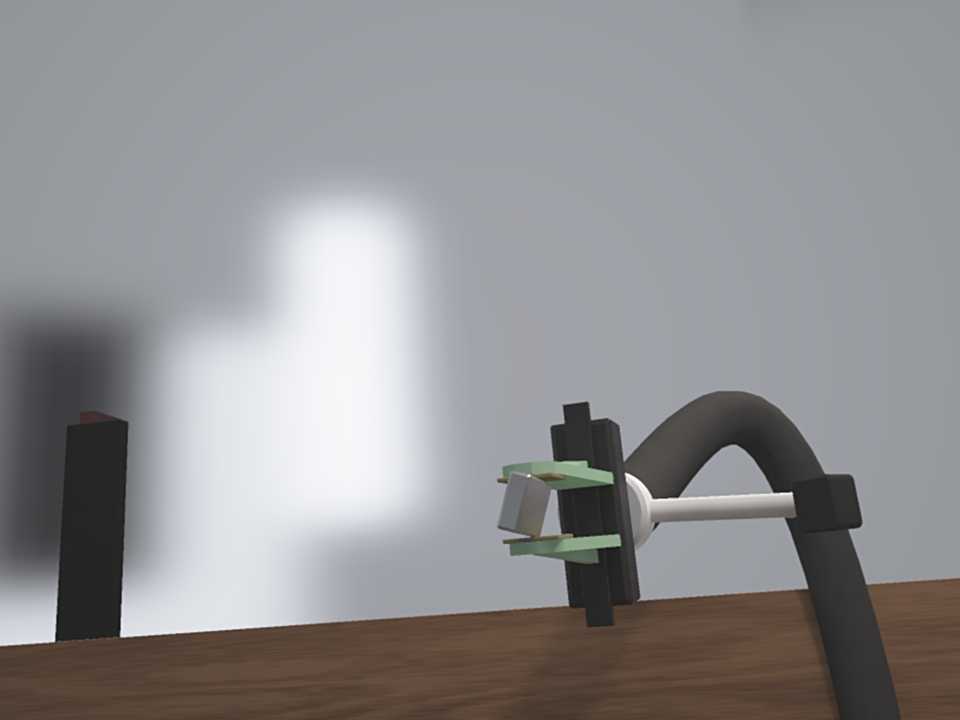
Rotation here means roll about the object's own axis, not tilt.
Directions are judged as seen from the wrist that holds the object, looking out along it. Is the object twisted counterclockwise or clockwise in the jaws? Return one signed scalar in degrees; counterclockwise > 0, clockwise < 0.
19.1

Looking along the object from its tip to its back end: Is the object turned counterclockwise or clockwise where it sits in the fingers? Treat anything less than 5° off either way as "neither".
clockwise

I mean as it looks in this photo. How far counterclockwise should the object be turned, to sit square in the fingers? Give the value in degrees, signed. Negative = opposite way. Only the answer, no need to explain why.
19.1

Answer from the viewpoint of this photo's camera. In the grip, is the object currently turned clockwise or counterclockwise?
clockwise
